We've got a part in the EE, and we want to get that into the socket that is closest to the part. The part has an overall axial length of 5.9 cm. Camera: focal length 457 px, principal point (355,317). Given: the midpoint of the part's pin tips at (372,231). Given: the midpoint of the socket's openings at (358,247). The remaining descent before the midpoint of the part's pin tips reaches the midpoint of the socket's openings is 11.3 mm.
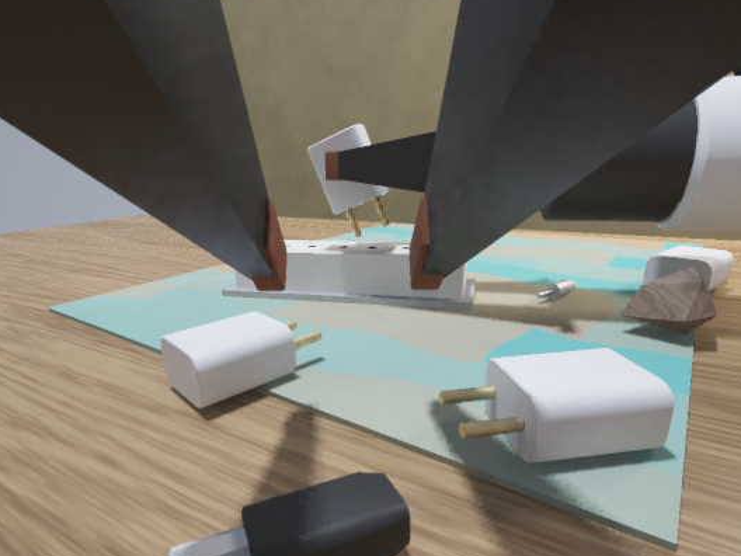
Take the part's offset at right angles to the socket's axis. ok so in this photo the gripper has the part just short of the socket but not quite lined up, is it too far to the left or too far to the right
too far to the right
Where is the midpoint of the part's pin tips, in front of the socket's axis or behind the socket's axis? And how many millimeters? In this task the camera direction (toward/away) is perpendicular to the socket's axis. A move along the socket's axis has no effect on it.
Can't tell exactly from this view: somewhere between 20 mm in front and 0 mm. I'd look again from closer, or from another side.
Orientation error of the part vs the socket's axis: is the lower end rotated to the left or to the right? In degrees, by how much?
21 degrees right
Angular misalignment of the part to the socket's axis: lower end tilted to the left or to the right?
Right
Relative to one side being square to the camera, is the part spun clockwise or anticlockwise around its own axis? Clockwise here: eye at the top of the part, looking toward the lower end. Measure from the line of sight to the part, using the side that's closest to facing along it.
Clockwise
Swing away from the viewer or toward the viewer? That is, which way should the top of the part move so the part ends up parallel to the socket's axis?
Toward
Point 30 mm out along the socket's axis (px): (356,199)
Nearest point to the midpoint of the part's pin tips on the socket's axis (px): (357,229)
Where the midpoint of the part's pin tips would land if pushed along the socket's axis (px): (373,249)
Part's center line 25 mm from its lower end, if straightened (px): (372,189)
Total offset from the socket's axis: 13 mm
